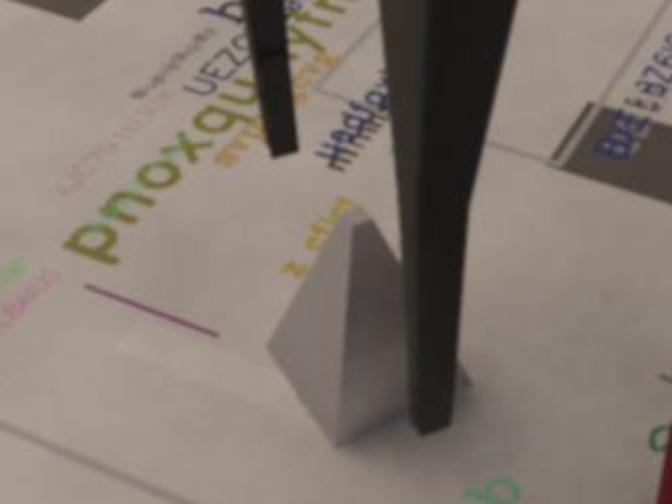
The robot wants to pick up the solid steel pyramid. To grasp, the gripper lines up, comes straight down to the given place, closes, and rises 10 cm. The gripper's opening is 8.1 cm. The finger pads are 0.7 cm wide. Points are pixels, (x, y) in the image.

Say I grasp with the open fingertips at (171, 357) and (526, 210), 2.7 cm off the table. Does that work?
Yes
